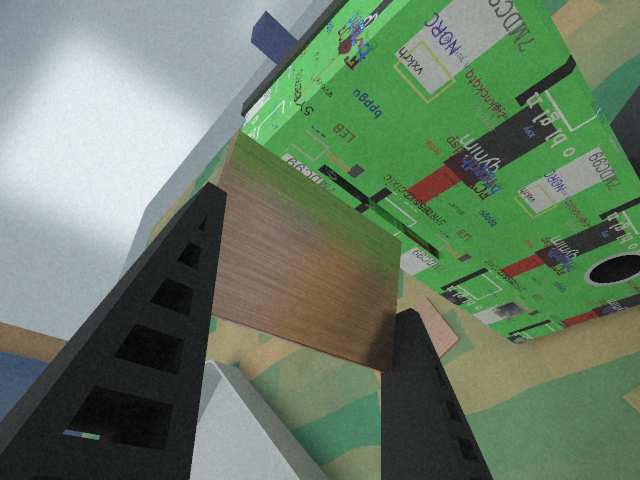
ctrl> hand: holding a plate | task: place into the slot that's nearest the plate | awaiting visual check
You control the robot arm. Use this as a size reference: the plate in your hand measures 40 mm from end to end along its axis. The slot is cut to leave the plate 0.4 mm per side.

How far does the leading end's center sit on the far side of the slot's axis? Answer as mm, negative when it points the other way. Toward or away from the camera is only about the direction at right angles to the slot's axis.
-22.5
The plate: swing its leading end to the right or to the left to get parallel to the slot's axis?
Left
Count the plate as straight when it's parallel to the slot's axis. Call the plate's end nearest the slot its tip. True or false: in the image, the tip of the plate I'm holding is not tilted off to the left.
True
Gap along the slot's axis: 9.9 mm
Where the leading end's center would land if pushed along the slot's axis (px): [331, 171]
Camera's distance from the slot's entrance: 12.7 cm
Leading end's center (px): [331, 195]
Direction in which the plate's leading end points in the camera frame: [0.16, -0.89, 0.42]
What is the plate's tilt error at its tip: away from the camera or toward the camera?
The tip is off by 13° toward the camera.
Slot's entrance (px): [390, 218]
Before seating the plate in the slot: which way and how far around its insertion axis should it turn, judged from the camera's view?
counterclockwise 2°
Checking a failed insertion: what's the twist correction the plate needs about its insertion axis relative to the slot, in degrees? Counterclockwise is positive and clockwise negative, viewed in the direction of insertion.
2°
